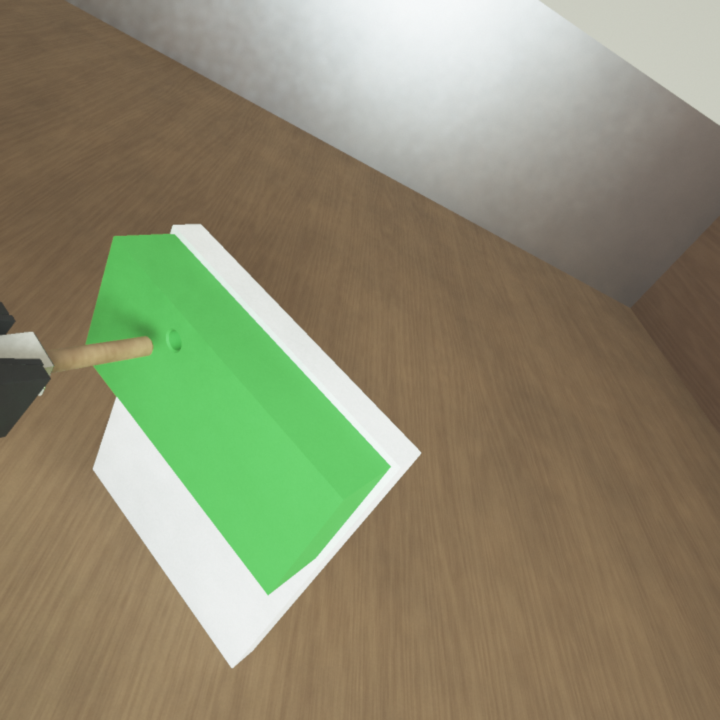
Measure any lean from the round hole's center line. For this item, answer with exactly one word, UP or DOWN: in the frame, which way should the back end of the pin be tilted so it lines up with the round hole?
DOWN

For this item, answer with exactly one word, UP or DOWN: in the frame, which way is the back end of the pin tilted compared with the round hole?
UP

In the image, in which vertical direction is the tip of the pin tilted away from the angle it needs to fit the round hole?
Down

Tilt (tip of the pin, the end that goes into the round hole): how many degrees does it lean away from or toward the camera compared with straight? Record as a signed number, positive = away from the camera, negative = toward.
2.1°

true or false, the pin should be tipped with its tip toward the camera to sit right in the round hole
true
